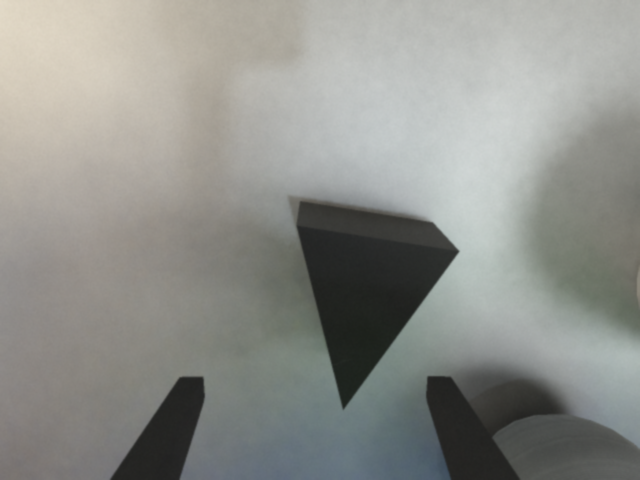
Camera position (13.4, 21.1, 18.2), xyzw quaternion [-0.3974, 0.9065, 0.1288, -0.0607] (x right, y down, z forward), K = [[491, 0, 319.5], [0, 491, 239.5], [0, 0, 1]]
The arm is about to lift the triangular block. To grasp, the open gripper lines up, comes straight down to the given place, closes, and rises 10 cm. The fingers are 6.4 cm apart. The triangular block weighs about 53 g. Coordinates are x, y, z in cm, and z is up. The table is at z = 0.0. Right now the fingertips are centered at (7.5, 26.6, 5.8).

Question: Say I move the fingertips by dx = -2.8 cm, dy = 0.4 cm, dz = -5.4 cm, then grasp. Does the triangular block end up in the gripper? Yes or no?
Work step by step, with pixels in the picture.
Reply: Open fingertips: (277, 361) and (434, 361)
Their height above the table: 0.4 cm
Way in: clear.
The fingers overlap it by 3.3 cm from their tips.
Width at the pads: 0.5 cm
Once gripped, the pads press on it about 25° from head-on.
Weight: about 53 g
Center of mass: (360, 279), 3.9 cm horizontally from the middle of where it's gripped
The pads can hold that.
Answer: Yes

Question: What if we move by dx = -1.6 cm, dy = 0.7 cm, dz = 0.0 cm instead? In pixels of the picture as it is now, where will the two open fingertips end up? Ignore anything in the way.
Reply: (227, 435) and (442, 434)

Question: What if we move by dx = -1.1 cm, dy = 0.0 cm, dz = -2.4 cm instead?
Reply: (242, 368) and (430, 367)
